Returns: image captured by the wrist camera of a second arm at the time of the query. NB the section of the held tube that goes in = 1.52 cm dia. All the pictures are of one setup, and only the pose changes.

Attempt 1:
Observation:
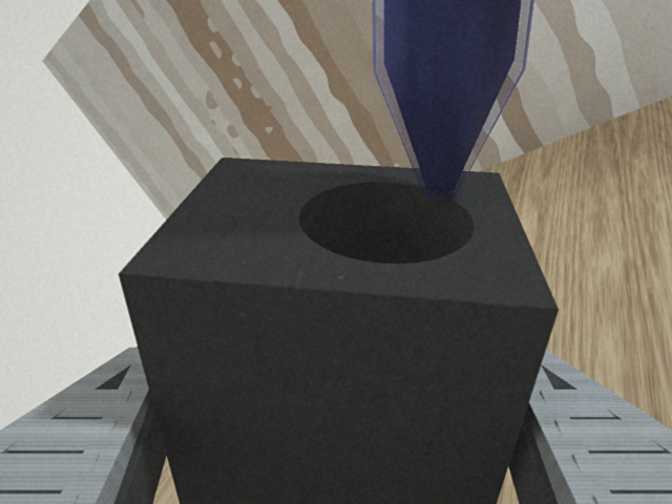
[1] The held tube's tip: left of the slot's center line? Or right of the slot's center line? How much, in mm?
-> 5.7 mm right
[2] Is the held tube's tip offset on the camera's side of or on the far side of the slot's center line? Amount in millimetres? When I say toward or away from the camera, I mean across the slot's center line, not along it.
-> 6.4 mm to the far side
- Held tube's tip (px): (439, 193)
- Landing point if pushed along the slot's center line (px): (439, 196)
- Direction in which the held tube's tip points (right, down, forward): [0.05, 0.88, 0.47]

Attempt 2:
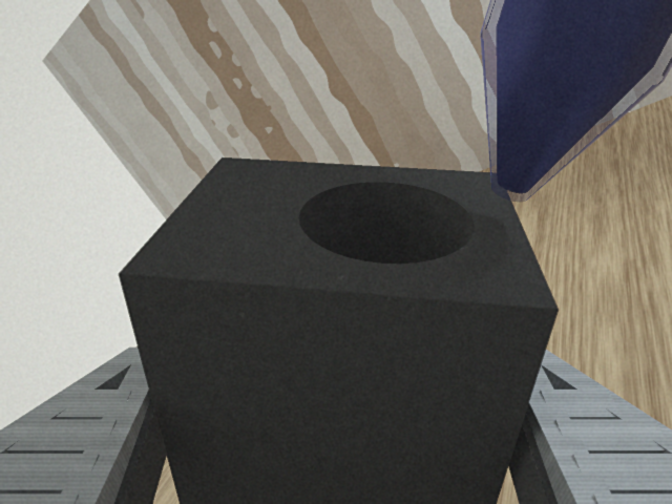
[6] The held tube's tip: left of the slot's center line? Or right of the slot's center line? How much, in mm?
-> 12.2 mm right
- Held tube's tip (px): (509, 192)
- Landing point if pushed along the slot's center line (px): (503, 221)
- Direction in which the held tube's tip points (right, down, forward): [-0.15, 0.79, 0.60]

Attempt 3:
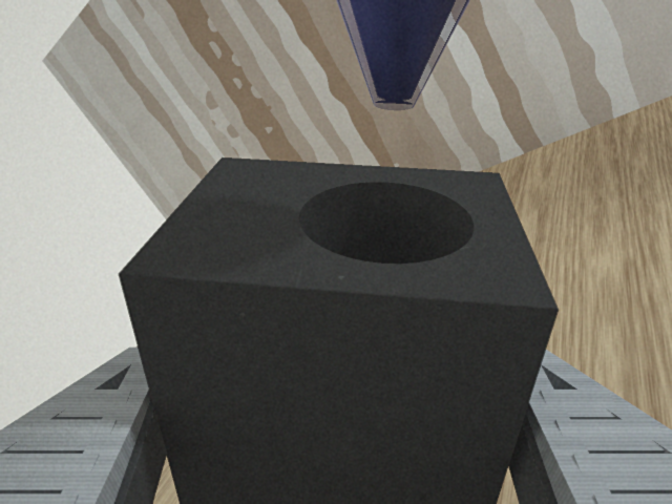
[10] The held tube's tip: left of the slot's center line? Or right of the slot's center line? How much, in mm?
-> 0.0 mm
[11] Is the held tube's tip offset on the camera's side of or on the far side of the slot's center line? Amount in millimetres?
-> 0.0 mm
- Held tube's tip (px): (393, 104)
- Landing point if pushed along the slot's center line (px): (385, 216)
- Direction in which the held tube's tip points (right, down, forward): [-0.01, 0.85, 0.52]

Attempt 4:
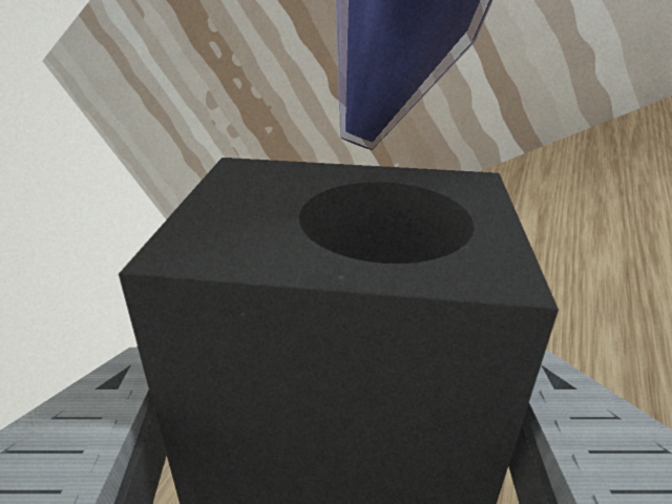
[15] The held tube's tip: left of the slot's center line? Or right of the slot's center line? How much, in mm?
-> 3.6 mm left
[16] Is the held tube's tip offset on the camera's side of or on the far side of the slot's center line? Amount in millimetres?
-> 5.3 mm to the far side
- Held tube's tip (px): (356, 143)
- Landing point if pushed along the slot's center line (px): (354, 194)
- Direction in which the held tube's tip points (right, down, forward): [-0.35, 0.89, 0.28]

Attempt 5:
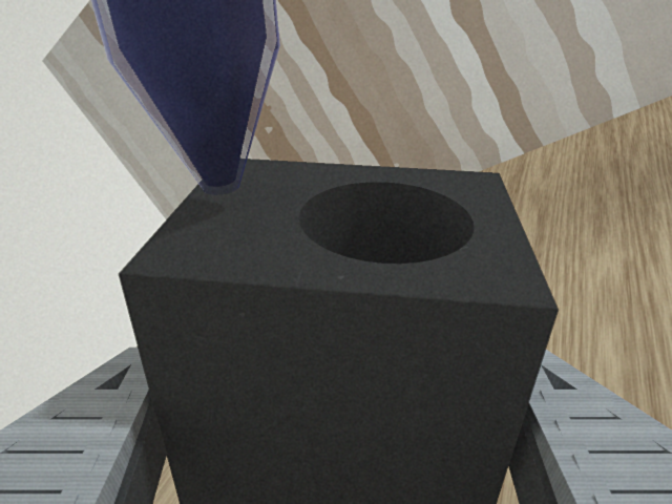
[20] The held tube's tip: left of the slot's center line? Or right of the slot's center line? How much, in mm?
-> 17.3 mm left
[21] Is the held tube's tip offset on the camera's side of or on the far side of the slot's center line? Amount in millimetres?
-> 2.6 mm to the far side
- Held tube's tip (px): (221, 187)
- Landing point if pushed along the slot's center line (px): (224, 208)
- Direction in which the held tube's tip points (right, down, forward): [0.04, 0.84, 0.54]

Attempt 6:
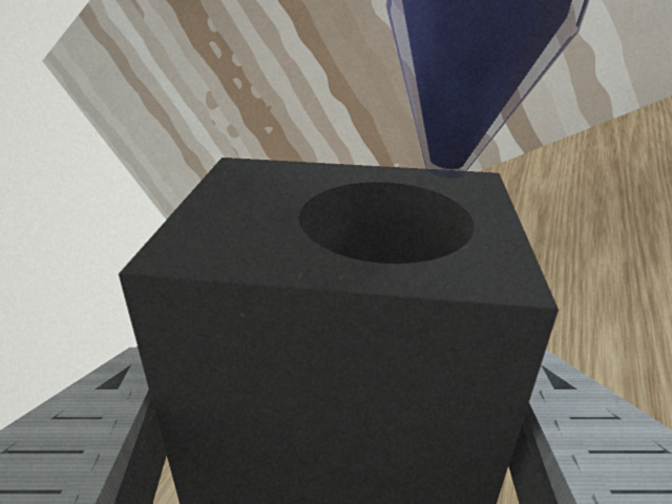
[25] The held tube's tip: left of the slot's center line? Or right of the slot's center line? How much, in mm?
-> 5.5 mm right
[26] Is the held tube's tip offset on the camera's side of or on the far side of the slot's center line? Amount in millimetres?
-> 0.7 mm to the camera's side
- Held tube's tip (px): (445, 169)
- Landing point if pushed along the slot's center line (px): (437, 224)
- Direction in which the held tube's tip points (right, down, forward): [-0.07, 0.81, 0.59]

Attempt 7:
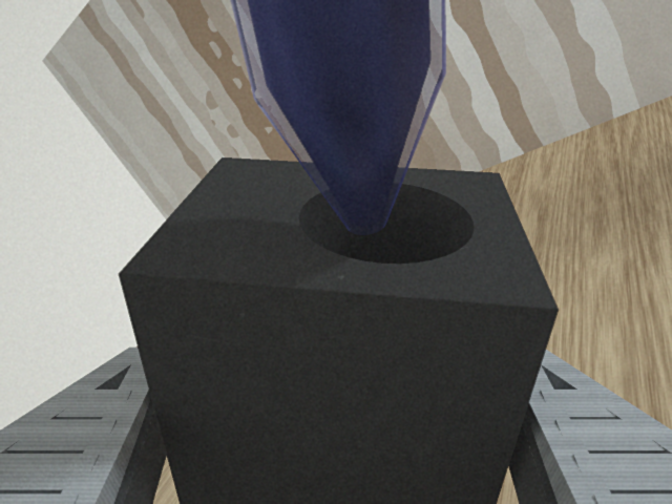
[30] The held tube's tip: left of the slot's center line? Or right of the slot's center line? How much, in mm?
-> 1.9 mm left
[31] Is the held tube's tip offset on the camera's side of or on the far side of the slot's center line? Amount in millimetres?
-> 5.4 mm to the camera's side
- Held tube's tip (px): (366, 223)
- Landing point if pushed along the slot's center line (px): (365, 240)
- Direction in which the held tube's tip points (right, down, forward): [0.14, 0.80, 0.58]

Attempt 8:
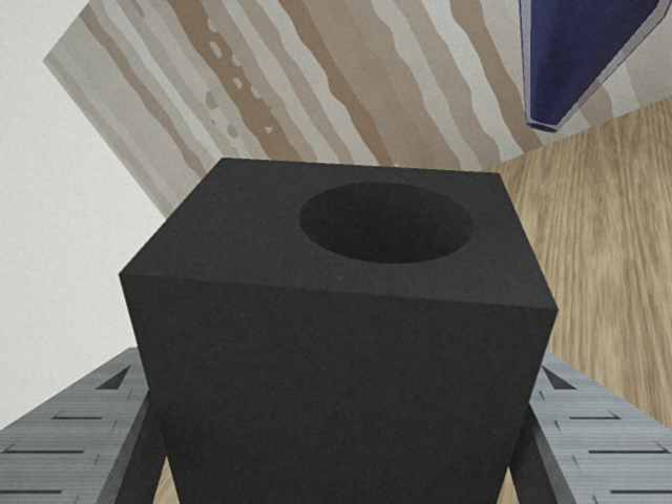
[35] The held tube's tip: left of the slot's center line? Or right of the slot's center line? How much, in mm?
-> 15.4 mm right
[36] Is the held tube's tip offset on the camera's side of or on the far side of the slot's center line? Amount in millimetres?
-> 17.6 mm to the far side
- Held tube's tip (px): (541, 127)
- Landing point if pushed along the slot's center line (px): (530, 173)
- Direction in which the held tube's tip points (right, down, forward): [-0.16, 0.85, 0.50]
